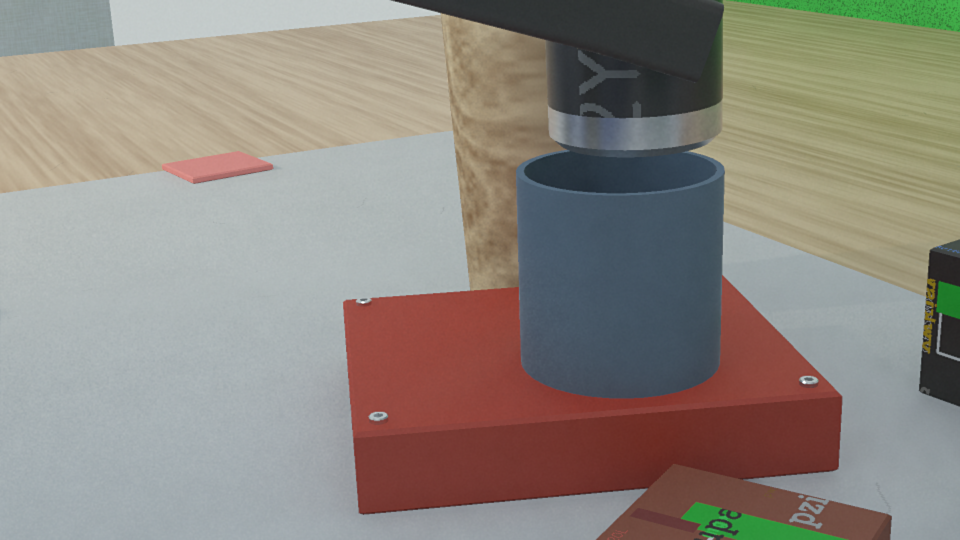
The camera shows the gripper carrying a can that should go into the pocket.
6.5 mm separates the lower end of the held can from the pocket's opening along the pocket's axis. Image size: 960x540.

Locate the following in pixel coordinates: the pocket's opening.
[619, 168]
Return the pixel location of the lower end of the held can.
[635, 138]
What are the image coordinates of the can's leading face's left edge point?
[558, 141]
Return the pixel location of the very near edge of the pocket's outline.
[618, 193]
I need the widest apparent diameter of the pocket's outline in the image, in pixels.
192 px
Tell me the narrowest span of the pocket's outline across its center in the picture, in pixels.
46 px
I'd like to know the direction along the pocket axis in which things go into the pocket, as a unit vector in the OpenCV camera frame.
[0.03, 0.95, 0.31]
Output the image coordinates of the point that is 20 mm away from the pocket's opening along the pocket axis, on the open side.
[619, 78]
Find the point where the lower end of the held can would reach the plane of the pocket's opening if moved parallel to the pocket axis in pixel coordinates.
[635, 168]
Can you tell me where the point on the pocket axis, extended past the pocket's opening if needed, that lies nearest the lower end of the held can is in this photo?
[619, 139]
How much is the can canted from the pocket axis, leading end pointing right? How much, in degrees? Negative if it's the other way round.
1.2
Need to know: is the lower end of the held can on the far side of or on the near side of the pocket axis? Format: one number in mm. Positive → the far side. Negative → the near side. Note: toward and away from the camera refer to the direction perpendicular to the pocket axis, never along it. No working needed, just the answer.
0.6
